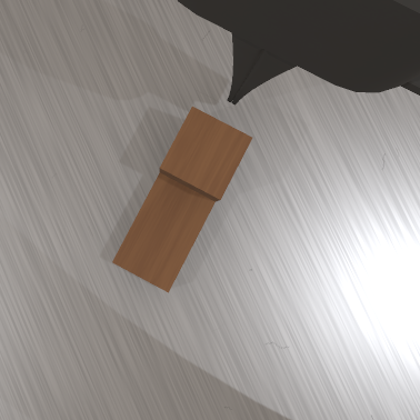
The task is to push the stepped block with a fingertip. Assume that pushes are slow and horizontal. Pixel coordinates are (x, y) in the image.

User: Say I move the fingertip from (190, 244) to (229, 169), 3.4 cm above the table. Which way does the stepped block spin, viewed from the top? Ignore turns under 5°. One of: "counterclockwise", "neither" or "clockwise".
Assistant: counterclockwise
